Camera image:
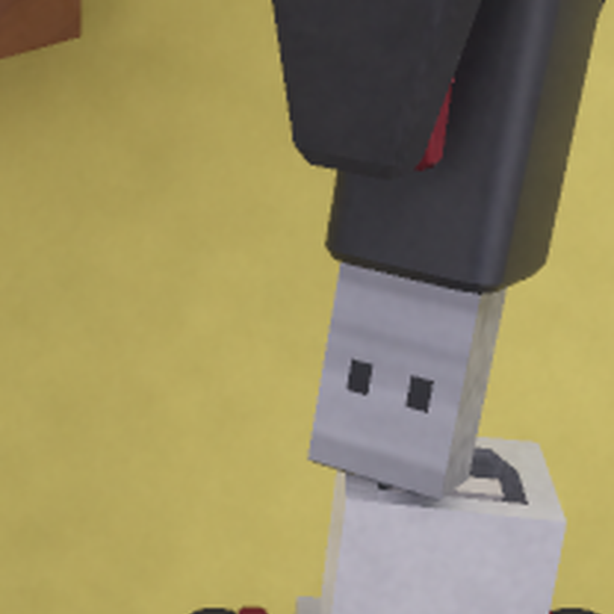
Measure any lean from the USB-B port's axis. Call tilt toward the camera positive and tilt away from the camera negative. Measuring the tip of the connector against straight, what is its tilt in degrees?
+4°
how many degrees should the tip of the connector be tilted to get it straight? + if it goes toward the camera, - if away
-4°
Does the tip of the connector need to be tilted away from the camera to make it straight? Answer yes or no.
yes
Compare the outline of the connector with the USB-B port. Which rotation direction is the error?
Clockwise
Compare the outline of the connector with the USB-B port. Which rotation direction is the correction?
Counterclockwise
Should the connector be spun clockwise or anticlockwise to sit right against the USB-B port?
anticlockwise
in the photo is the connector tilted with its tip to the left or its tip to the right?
left
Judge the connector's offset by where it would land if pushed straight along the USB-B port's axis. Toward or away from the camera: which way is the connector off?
Toward the camera
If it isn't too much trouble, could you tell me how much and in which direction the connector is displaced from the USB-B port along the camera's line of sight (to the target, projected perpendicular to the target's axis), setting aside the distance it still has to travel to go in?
1.8 mm toward the camera
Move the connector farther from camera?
Yes
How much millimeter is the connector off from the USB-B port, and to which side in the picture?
2.8 mm to the left
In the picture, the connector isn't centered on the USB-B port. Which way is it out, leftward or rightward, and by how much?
Leftward, 2.8 mm
